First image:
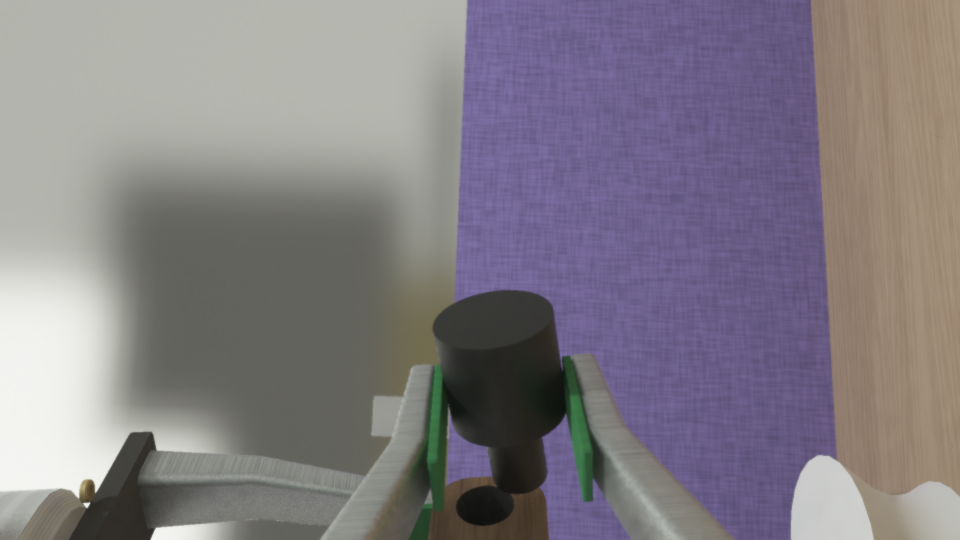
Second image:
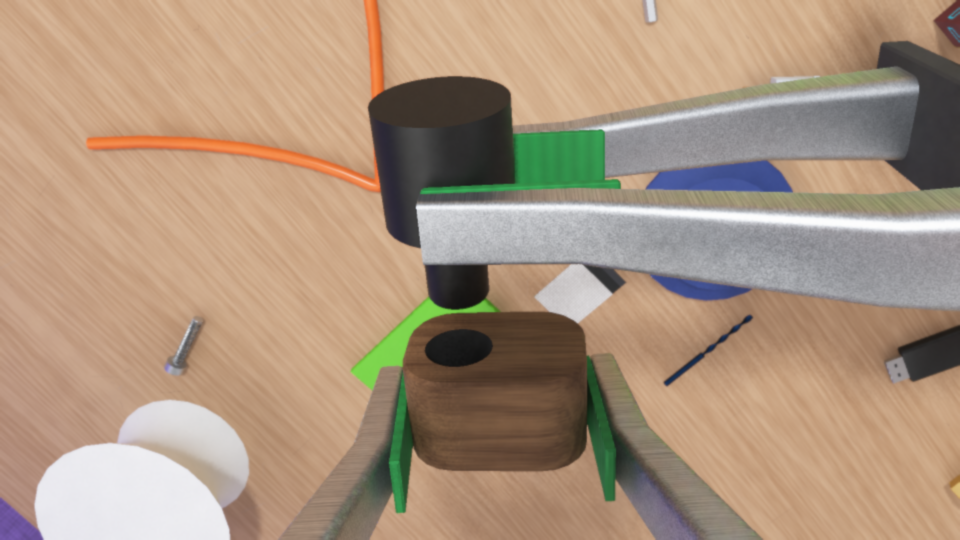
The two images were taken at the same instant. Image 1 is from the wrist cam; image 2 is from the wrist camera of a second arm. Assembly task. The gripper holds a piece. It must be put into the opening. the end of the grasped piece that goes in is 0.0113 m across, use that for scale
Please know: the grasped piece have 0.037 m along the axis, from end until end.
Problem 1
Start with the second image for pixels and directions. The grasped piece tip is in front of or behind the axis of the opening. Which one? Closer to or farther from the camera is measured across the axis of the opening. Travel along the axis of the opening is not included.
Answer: Behind

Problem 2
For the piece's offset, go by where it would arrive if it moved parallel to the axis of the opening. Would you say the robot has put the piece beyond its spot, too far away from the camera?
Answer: Yes

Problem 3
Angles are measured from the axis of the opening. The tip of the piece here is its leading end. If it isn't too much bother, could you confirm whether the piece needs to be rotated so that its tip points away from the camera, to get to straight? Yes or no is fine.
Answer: No

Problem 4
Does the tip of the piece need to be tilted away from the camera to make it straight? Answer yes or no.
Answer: no
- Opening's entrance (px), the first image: (485, 505)
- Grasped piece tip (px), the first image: (520, 476)
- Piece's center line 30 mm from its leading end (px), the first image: (498, 350)
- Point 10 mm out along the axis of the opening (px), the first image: (481, 466)
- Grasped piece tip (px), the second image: (459, 292)
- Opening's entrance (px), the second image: (458, 347)
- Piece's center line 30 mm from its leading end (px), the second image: (443, 141)
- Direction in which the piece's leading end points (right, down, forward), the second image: [0.07, 0.84, 0.53]
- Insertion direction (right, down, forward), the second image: [0.07, 0.89, 0.46]
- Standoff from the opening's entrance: 6.8 mm
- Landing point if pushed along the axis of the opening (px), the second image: (461, 324)
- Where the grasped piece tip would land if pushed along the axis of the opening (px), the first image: (522, 502)

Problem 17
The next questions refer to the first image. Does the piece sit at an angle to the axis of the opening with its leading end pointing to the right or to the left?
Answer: Right
